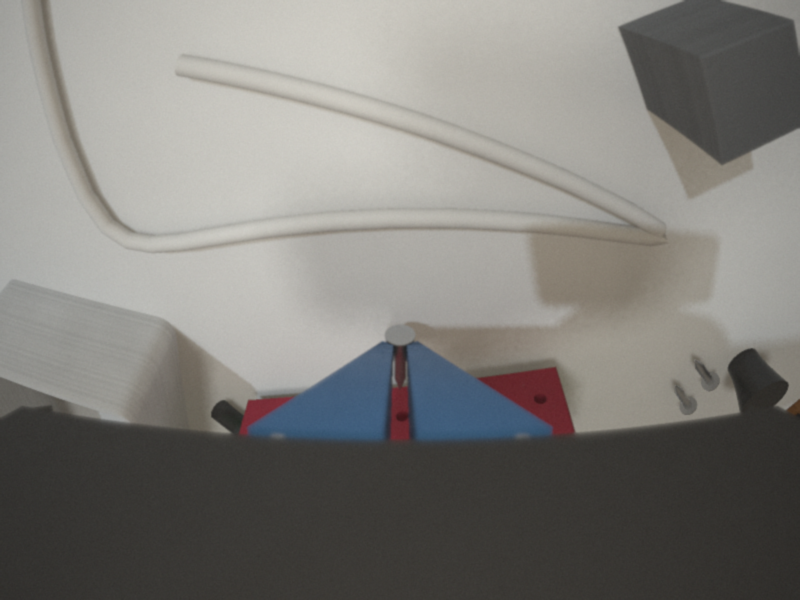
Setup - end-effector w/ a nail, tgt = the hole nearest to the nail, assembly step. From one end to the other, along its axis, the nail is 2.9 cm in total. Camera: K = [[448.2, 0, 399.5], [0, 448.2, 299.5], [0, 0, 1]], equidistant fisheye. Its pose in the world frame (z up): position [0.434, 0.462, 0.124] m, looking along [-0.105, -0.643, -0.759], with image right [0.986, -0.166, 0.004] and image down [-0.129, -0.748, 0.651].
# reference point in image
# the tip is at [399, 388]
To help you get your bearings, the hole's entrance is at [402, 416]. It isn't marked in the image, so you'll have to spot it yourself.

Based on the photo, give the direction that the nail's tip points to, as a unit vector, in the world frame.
[-0.17, -0.98, 0.05]
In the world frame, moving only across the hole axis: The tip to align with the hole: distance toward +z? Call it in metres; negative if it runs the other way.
0.0078
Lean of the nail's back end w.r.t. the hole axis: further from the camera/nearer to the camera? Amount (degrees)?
1° further
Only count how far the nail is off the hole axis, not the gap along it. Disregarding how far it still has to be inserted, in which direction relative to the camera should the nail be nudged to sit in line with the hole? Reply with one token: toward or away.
toward
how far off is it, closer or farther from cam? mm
farther, 7.5 mm
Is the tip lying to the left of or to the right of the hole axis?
Right
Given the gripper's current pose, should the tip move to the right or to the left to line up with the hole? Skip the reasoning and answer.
Left
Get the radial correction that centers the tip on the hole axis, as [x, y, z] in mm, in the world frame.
[-0.4, 0.0, 7.8]
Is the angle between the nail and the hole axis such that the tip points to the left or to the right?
Left
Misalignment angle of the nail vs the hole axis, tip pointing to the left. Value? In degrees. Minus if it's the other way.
10
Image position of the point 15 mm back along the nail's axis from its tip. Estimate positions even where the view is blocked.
[399, 362]
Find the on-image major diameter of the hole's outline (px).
13
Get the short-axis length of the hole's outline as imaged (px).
11
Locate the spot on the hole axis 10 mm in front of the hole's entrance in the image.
[398, 401]
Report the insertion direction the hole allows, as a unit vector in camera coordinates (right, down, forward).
[0.17, 0.75, 0.64]
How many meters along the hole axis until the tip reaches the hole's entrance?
0.0079 m
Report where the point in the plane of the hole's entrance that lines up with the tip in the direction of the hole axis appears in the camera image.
[403, 400]
